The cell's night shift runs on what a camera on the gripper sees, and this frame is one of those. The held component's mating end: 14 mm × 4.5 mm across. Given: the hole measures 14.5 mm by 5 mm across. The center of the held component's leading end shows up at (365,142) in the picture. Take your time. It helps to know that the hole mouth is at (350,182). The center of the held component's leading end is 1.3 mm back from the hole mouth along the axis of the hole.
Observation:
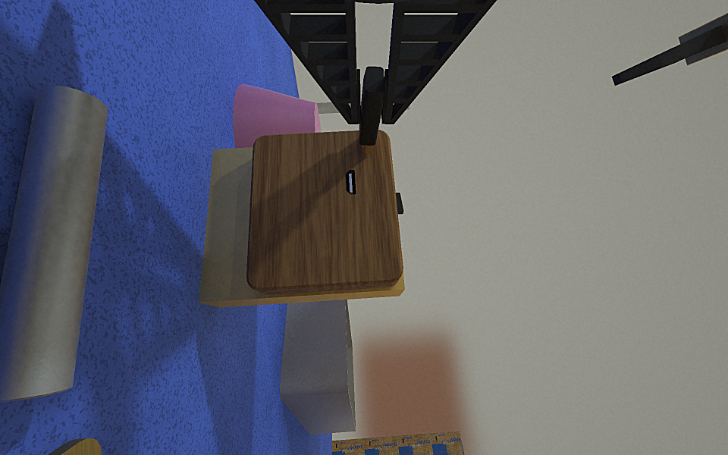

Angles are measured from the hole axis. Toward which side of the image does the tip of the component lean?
Left
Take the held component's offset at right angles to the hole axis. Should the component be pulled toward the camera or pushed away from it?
pulled
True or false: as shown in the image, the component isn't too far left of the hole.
True
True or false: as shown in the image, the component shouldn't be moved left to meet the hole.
False
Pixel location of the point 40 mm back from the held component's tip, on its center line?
(373,90)
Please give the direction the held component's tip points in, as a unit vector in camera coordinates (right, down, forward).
[-0.08, 0.34, 0.94]
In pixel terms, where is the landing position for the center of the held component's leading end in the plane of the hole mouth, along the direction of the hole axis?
(365,144)
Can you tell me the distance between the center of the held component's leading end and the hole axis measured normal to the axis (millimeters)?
24.9 mm
